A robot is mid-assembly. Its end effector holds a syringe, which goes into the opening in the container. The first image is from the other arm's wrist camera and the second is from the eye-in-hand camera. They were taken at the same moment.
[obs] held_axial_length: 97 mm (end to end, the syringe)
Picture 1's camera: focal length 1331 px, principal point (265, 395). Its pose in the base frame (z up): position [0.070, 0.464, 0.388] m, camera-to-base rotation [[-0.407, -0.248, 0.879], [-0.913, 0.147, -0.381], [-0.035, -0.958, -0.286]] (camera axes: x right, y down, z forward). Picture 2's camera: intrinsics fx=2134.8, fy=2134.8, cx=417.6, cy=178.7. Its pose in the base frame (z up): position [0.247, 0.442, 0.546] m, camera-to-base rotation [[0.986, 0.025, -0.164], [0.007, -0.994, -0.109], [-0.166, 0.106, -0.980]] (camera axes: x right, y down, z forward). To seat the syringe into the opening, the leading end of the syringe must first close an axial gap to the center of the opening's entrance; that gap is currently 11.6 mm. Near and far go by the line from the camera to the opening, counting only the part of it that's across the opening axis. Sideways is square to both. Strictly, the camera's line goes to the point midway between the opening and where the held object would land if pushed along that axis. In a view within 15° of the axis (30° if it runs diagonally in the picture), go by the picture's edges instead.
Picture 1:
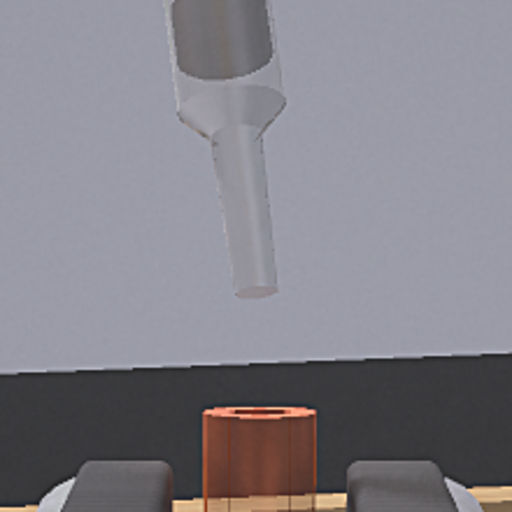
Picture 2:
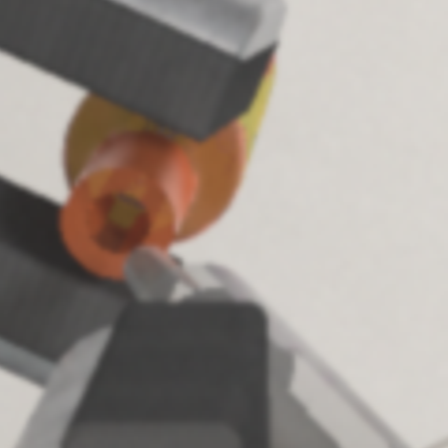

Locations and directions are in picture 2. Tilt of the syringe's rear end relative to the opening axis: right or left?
right

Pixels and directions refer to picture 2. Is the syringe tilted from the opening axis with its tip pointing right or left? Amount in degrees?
left, 16.4°

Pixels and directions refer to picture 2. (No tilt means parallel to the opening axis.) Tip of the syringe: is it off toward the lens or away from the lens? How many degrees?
Away from the lens, 8.7°

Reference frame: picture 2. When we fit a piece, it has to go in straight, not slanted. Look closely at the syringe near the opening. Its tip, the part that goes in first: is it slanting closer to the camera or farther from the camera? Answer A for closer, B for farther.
B
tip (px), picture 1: (256, 292)
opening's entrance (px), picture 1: (259, 411)
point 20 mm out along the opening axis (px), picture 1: (259, 206)
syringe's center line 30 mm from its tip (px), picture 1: (220, 21)
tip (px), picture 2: (147, 268)
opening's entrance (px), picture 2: (118, 222)
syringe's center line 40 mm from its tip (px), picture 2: (259, 402)
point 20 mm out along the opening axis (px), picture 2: (89, 278)
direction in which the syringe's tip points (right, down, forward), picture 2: [-0.32, -0.21, 0.92]
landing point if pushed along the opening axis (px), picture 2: (161, 237)
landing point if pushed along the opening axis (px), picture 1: (256, 407)
